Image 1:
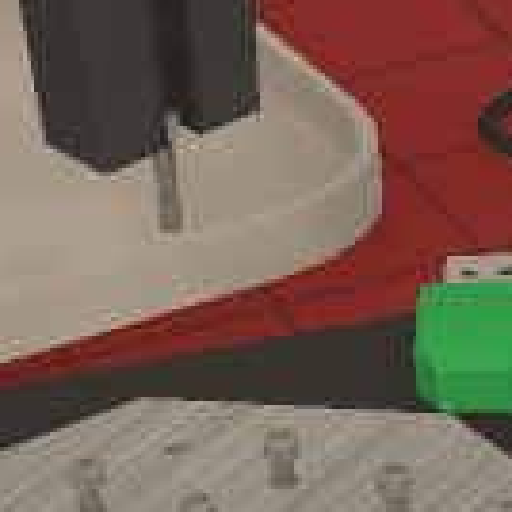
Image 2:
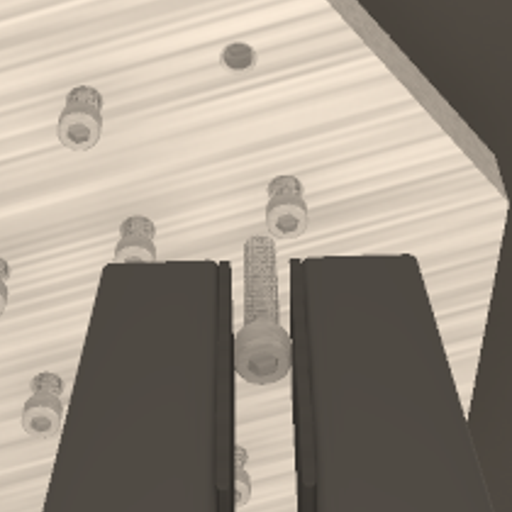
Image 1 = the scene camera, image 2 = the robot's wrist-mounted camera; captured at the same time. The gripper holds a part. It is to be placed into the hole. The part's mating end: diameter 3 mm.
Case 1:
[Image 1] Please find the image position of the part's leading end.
(171, 228)

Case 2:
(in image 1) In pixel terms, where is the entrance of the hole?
(174, 446)

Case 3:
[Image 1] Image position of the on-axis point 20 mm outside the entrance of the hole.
(159, 312)

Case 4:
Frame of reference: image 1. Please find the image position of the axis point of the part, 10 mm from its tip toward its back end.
(164, 158)

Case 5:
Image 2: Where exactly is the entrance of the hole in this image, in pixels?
(238, 58)

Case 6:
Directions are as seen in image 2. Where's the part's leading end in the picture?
(259, 247)

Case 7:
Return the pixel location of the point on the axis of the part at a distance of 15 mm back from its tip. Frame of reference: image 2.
(262, 354)

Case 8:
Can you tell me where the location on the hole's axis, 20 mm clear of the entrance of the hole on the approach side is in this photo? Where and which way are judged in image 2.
(238, 153)

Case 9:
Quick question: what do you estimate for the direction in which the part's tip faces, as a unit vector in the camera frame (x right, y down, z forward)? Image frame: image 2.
[-0.04, -0.42, 0.90]

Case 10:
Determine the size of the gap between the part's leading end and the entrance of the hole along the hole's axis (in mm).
32.6 mm

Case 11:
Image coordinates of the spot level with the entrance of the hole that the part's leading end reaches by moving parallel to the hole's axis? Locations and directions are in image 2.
(255, 76)

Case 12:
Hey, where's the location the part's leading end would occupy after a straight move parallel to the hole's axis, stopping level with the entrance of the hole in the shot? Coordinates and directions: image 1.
(196, 447)

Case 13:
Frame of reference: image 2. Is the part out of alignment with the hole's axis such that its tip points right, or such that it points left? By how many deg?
0°

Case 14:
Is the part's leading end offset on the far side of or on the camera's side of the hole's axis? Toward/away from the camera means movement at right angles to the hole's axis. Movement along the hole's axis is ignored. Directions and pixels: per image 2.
Far side

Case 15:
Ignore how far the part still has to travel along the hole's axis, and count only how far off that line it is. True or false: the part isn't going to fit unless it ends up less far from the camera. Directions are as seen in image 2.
True

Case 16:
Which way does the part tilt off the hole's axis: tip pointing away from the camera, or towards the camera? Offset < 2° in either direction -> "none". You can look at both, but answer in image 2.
none
